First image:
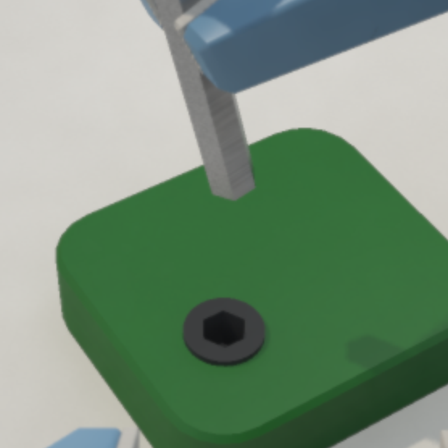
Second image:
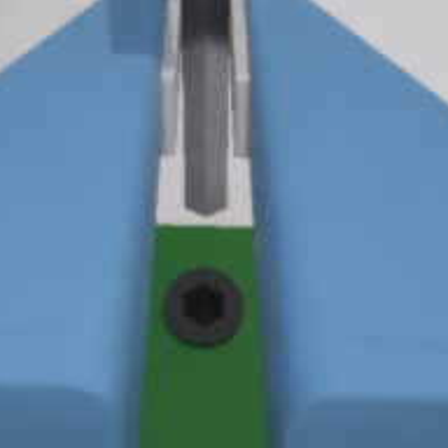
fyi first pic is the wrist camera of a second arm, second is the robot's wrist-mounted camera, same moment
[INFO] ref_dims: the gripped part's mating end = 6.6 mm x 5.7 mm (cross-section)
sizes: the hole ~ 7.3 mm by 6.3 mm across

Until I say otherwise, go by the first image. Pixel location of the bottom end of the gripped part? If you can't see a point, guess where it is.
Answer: (233, 182)
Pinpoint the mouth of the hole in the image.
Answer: (224, 328)
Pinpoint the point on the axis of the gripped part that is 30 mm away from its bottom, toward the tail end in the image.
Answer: (190, 22)
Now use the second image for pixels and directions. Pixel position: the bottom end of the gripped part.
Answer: (206, 201)
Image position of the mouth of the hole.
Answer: (203, 304)
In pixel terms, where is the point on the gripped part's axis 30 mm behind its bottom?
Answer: (205, 16)
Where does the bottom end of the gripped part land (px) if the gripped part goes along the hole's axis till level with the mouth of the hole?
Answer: (205, 310)
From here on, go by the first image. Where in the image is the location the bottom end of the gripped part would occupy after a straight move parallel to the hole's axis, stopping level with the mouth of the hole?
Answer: (228, 325)
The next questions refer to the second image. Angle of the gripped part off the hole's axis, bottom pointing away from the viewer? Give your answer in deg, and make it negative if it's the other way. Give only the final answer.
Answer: -13
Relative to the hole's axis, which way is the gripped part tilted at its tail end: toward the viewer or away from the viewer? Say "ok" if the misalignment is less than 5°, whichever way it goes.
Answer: Away
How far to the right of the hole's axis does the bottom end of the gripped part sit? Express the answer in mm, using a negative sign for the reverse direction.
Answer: 0
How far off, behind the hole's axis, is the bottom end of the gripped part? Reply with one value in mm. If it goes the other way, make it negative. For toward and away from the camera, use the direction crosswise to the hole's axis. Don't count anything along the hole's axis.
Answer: -1
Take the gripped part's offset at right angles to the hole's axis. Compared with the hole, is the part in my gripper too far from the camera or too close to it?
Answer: It's too close to the camera.
